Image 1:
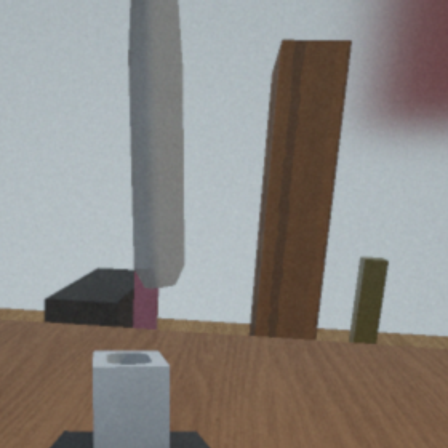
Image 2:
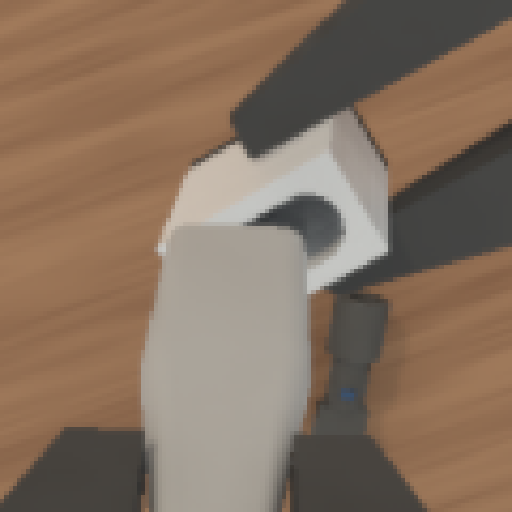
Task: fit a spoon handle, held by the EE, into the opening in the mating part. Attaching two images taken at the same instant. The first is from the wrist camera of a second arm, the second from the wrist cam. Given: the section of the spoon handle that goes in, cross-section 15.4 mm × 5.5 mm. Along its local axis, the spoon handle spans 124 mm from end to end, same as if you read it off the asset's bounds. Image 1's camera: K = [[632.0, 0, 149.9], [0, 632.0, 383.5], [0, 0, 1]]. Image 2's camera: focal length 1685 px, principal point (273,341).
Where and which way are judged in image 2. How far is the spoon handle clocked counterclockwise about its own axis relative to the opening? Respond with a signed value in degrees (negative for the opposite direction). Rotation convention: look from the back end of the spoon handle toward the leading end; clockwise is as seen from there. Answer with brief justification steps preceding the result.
Across its leading end, its midline runs from (196,237) to (278,240)
Matched to the opening, that would run from (202,259) to (272,218)
So it's rolled about 34° clockwise
Final answer: -34
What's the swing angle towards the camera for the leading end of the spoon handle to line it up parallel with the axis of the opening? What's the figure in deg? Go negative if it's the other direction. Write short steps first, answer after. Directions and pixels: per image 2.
If it were straight, the spoon handle would be seen about 18° from end-on
It's seen about 17° from end-on
Its back end leans 18 - 17 = 1° towards the camera, so its leading end points away from the camera
Final answer: 1
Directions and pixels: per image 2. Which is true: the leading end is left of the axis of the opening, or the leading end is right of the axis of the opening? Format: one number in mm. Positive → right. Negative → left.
-4.3
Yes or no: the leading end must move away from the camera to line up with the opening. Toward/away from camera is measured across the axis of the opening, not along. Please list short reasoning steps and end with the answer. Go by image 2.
Image 2: leading end at (237,238), opening at (272,249)
Image 1: leading end at (160,286), opening at (128,358)
Let g be the gap along the axis, d the offset away from image 2's camera, and s the offset to the right in image 2
s ≈ -4.3 mm
In image 2 it looks -0.4 mm out along the axis: 0.31 g + 0.95 d + 0.03 s = -0.4
In image 1 it looks 14.4 mm out along the axis: 0.99 g + 0.09 d - 0.1 s = 14.4
Solving: g = 14.6 mm, d = -5.0 mm
Final answer: yes
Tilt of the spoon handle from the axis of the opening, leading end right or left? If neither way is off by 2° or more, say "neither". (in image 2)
left
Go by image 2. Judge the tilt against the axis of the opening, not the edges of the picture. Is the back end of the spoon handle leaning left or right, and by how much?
Right, 3°
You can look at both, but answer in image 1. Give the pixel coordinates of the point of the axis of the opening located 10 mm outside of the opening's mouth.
(127,309)
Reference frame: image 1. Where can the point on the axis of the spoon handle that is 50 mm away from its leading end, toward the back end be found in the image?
(155,12)
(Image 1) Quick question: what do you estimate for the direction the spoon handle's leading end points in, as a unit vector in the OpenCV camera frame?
[0.02, 0.97, 0.22]
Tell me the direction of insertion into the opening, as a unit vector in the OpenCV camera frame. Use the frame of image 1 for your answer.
[0.00, 0.99, 0.17]
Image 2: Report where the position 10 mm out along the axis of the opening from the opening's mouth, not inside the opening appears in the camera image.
(267,276)
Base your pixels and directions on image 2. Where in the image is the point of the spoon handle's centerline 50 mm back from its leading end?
(222,412)
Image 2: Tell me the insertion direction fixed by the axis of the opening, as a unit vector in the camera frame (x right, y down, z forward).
[0.06, -0.36, 0.93]
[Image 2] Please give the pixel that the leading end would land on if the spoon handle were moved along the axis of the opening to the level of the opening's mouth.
(247,202)
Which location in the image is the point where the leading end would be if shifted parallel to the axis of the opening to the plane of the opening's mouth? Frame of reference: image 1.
(160,358)
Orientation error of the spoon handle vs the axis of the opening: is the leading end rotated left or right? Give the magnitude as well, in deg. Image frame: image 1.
right, 1°
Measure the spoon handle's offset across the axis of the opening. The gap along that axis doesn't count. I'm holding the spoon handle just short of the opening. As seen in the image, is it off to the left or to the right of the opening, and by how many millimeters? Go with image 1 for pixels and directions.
To the right, 6.6 mm
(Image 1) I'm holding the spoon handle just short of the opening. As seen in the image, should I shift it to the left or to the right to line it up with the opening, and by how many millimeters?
To the left, 6.6 mm
